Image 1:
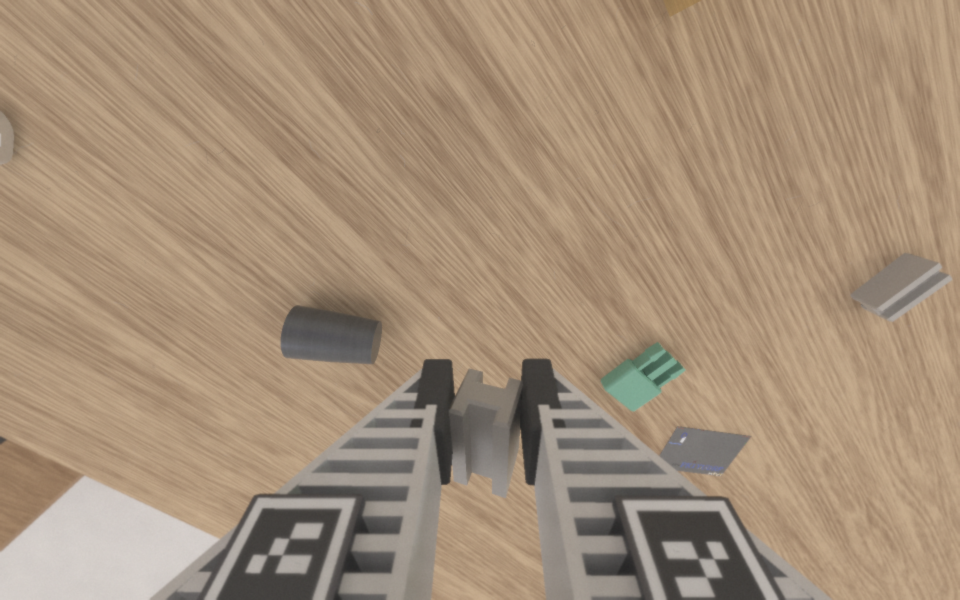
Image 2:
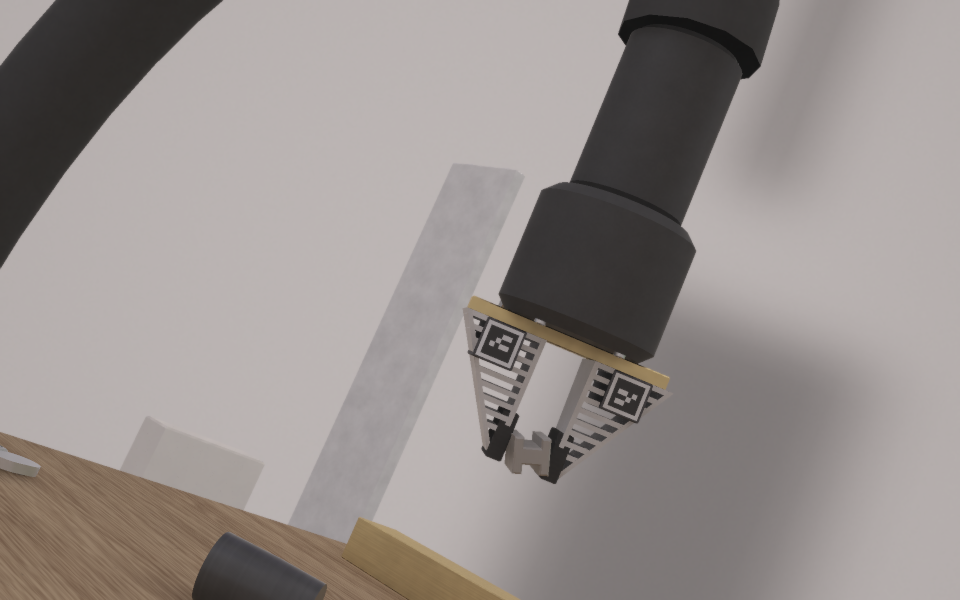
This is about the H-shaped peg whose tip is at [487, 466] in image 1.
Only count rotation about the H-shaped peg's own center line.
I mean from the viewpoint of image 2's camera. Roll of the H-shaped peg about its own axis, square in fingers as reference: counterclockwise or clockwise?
Counterclockwise

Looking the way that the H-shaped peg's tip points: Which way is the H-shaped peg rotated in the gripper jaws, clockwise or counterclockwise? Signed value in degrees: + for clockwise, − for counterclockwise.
18

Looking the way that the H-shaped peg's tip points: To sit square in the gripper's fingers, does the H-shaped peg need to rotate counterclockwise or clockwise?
Counterclockwise
